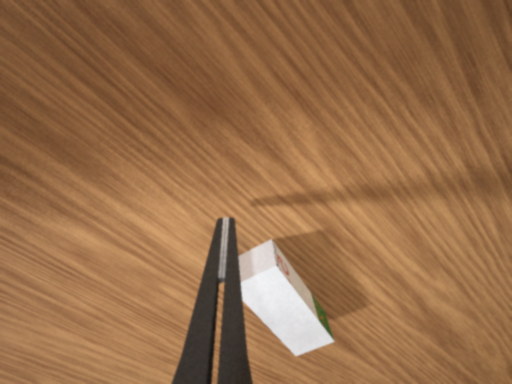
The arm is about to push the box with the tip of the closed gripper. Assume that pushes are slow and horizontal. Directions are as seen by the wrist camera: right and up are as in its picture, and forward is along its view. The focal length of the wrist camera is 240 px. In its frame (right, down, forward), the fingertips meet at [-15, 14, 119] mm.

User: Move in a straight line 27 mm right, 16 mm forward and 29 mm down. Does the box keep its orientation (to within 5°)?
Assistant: No.

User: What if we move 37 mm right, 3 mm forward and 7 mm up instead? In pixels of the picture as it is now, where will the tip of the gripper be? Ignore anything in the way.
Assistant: [300, 205]

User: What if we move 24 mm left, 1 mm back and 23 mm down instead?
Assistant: [177, 266]
